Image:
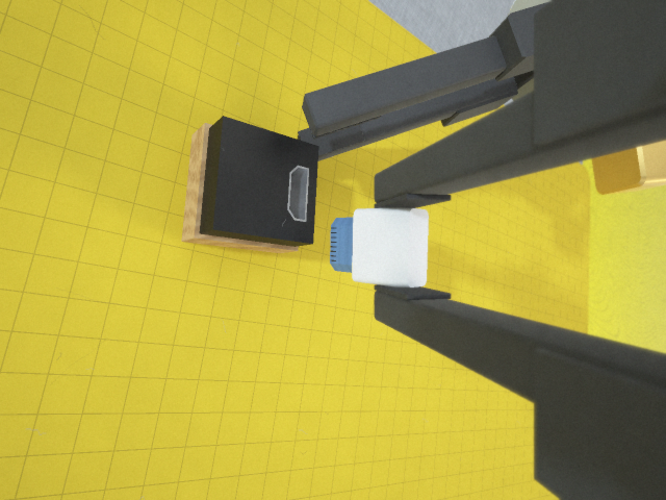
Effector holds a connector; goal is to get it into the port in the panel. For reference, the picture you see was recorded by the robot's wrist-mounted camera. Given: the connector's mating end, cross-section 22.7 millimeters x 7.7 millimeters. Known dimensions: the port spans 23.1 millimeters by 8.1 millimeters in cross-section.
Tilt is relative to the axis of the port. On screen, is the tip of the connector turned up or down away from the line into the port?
up
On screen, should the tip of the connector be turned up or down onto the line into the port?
down
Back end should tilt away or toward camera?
toward
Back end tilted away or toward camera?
away
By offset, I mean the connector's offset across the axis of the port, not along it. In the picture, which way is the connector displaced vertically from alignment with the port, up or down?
Down
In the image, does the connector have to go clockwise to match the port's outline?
Yes.
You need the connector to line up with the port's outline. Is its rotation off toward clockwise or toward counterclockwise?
It's off toward counterclockwise.
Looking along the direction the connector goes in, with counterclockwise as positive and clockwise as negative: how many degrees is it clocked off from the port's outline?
7°
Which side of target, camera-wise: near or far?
Far.
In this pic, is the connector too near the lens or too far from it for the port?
Too far
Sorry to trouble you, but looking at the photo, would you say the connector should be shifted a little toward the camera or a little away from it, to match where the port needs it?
toward
